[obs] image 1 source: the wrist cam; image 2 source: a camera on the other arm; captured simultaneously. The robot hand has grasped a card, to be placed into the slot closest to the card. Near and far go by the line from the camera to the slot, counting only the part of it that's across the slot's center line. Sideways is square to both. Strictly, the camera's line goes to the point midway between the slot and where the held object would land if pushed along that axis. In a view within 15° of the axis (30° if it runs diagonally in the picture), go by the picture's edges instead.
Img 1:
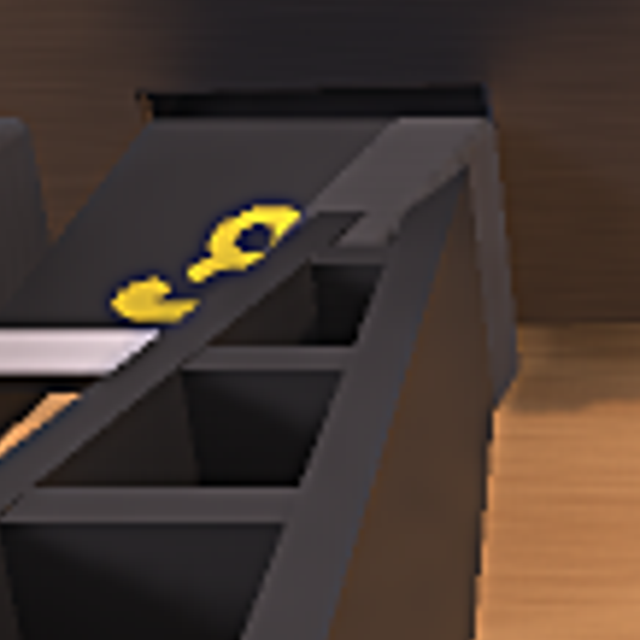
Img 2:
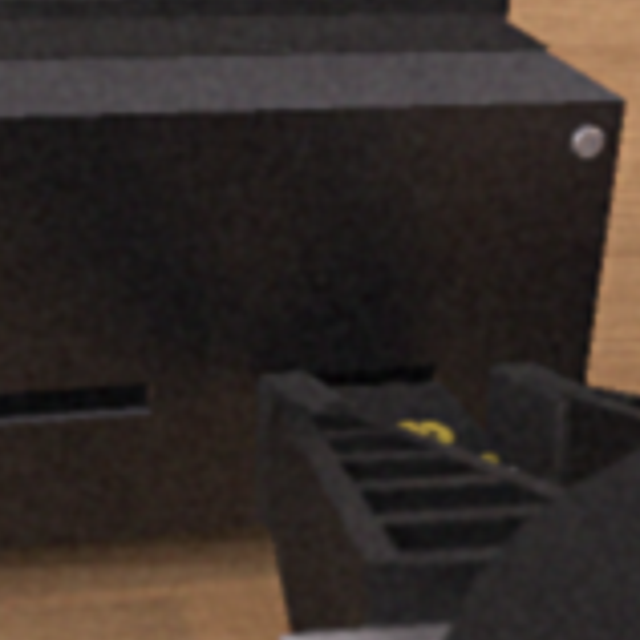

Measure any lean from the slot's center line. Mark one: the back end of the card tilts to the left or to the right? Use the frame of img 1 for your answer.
left
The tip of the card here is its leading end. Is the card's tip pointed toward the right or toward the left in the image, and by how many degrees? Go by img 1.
Toward the right, 3°
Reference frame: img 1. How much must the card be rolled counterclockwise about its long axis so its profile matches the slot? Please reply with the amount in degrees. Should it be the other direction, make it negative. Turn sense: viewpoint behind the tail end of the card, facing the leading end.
0
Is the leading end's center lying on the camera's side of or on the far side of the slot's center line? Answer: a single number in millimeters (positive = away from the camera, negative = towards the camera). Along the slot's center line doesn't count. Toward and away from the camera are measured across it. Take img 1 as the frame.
0.1
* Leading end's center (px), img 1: (312, 131)
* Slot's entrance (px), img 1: (317, 112)
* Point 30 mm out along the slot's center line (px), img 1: (201, 342)
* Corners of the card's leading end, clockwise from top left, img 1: (151, 118), (468, 118), (472, 143), (157, 143)
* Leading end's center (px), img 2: (357, 392)
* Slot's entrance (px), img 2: (350, 384)
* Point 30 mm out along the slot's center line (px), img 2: (433, 477)
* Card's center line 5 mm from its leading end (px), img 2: (368, 407)
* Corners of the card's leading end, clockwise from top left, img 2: (272, 389), (441, 382), (439, 396), (271, 403)
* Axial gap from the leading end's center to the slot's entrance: 2.4 mm
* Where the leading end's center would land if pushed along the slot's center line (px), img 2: (351, 386)
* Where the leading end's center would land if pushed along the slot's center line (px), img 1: (320, 115)
